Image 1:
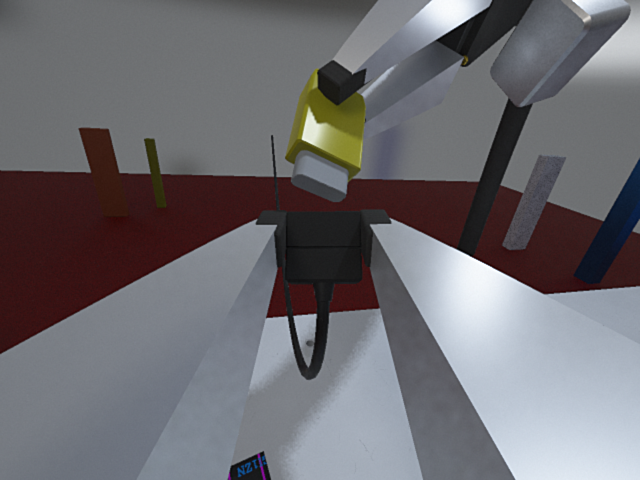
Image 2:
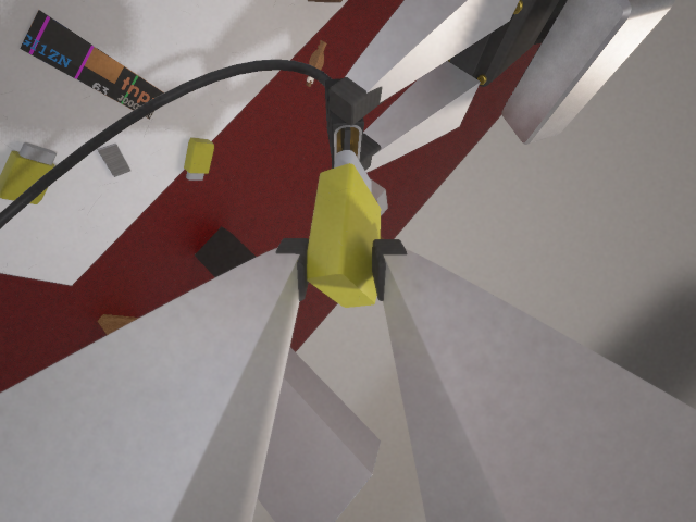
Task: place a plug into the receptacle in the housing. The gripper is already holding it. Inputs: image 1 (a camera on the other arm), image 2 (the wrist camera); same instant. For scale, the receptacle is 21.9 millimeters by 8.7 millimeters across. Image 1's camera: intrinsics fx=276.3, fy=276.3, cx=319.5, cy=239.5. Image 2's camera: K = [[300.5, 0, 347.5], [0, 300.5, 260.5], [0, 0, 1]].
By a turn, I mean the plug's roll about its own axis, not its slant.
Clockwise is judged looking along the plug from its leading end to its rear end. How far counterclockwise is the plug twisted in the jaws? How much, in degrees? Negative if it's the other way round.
-28
